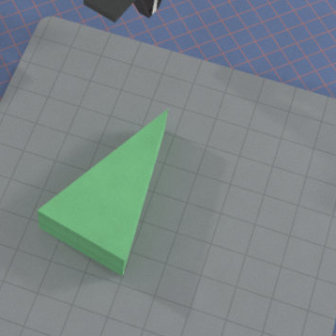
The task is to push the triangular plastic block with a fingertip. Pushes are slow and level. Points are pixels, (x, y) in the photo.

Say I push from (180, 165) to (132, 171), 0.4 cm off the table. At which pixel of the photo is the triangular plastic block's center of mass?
(110, 199)

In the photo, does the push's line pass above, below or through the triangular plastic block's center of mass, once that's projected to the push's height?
Above it

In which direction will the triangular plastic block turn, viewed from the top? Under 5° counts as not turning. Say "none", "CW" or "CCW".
CCW
